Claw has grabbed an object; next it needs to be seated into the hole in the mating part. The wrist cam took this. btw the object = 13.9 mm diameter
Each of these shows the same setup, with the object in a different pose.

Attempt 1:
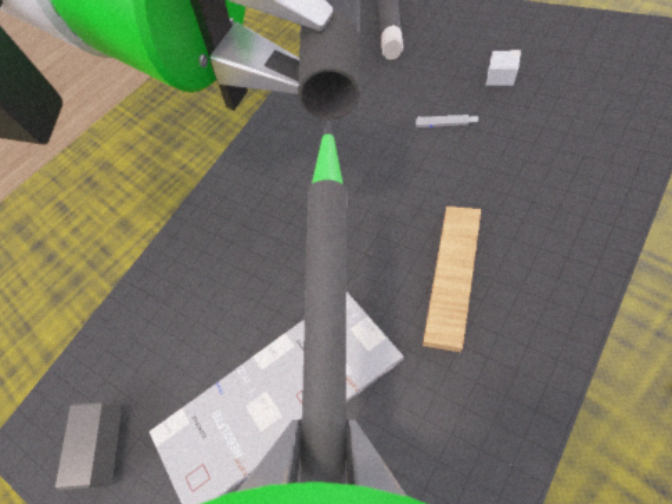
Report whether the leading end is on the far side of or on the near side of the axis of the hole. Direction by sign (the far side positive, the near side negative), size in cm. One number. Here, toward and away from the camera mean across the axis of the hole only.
0.0

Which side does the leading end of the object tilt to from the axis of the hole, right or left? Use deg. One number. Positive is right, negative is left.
0.0

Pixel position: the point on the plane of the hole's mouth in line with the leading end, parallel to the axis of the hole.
[328, 96]

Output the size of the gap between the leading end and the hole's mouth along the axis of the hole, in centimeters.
1.1 cm

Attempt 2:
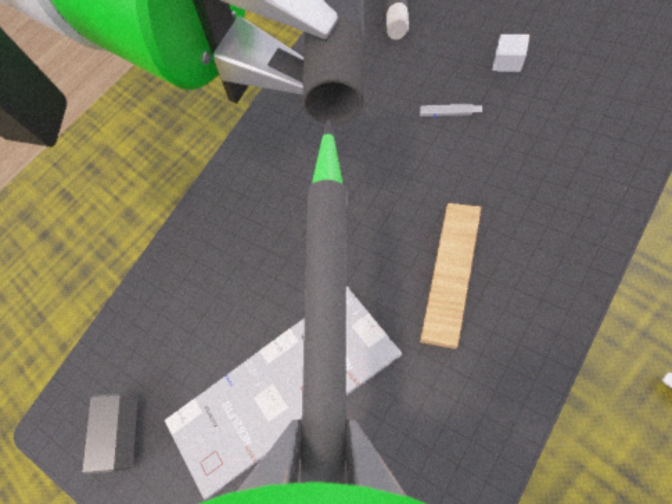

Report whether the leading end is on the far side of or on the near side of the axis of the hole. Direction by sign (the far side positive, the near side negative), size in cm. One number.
-0.3

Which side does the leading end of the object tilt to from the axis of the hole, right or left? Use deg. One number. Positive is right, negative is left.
-0.1

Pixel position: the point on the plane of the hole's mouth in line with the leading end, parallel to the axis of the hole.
[328, 98]

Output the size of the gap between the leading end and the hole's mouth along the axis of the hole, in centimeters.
0.9 cm

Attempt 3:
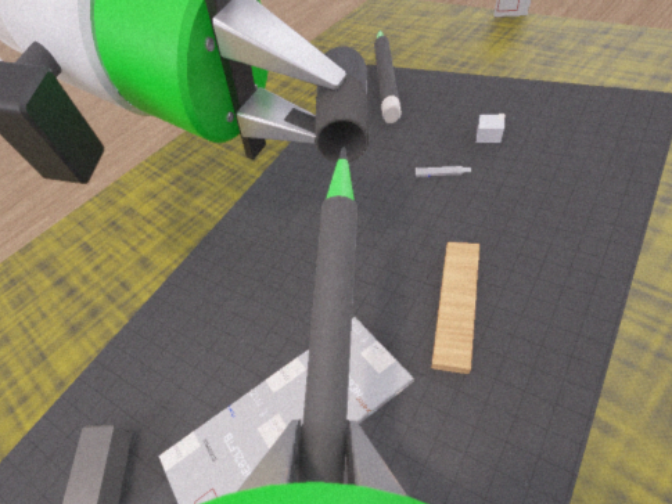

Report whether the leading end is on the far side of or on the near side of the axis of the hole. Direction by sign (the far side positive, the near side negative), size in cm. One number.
-0.5

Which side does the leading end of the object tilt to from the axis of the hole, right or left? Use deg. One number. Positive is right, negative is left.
3.2

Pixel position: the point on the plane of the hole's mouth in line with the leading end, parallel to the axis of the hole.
[343, 131]

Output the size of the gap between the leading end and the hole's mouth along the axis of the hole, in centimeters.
1.0 cm

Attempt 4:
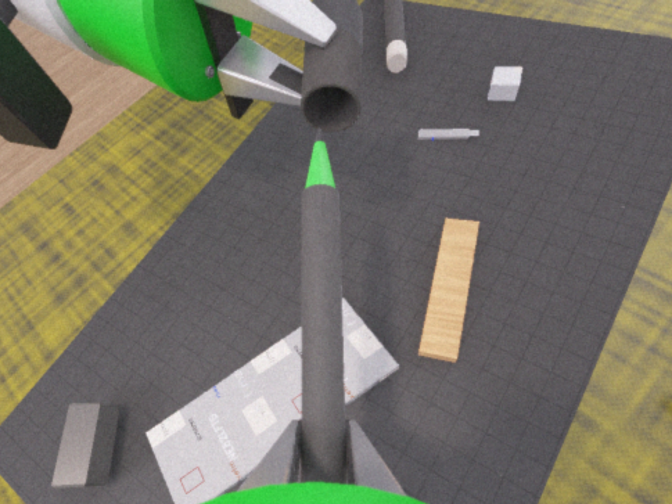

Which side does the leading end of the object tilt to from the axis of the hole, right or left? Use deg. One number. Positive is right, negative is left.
-3.2

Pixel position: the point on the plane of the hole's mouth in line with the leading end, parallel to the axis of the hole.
[320, 109]

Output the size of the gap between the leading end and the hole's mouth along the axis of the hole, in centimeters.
0.9 cm

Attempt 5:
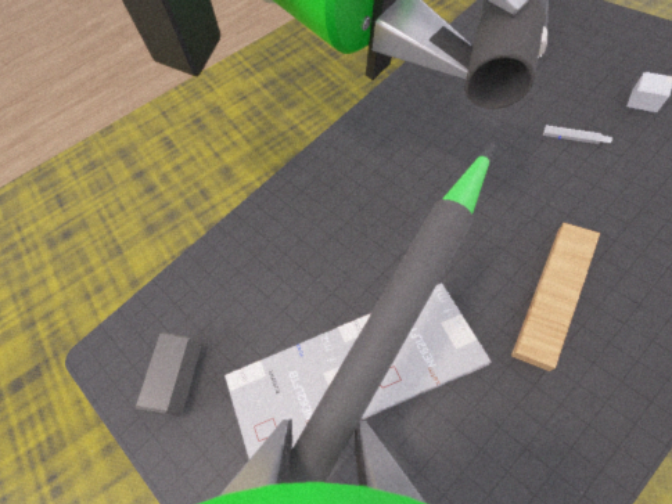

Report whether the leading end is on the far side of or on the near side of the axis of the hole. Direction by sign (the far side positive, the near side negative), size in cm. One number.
-0.4

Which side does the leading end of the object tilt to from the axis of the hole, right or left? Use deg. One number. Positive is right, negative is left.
16.1

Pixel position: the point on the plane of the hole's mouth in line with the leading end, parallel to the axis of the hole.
[506, 73]

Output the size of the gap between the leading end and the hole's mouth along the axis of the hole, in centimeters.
2.9 cm

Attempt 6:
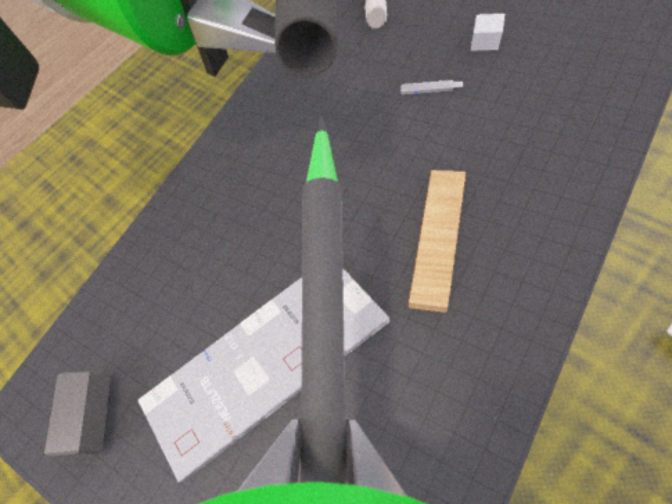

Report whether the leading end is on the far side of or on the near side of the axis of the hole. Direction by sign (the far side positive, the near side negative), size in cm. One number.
0.2

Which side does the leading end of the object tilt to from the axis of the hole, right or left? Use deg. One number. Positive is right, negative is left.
0.0

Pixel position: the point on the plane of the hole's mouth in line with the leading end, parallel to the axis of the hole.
[321, 56]

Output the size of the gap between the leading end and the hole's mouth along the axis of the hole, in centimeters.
2.7 cm
